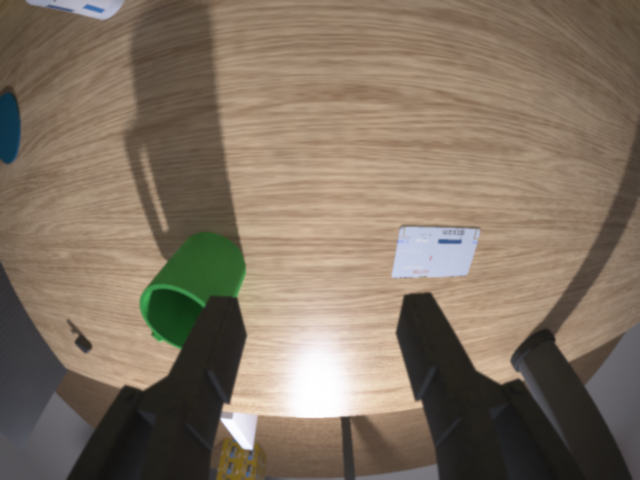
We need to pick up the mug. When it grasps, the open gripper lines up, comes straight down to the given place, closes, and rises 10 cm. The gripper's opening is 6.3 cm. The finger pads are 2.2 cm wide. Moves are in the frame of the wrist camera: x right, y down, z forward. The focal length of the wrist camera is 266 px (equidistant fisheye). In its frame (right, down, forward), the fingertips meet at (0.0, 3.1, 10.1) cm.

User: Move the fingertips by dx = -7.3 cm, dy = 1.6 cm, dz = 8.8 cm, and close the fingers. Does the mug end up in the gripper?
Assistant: Yes

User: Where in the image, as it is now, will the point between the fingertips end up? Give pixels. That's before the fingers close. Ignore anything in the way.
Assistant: (224, 300)

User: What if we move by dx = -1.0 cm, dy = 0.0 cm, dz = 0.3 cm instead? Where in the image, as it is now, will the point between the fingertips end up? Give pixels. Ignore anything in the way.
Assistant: (296, 315)

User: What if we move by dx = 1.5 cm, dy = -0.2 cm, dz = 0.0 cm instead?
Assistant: (358, 312)

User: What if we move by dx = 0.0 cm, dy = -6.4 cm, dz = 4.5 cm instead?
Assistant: (320, 180)

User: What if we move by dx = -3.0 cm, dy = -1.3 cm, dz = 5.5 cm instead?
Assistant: (271, 269)

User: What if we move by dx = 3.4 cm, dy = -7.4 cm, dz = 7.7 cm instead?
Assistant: (370, 177)

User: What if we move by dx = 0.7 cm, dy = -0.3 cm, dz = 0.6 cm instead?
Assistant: (338, 307)

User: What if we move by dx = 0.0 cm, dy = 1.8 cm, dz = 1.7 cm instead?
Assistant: (320, 344)

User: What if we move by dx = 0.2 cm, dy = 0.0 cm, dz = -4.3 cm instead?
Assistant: (329, 367)
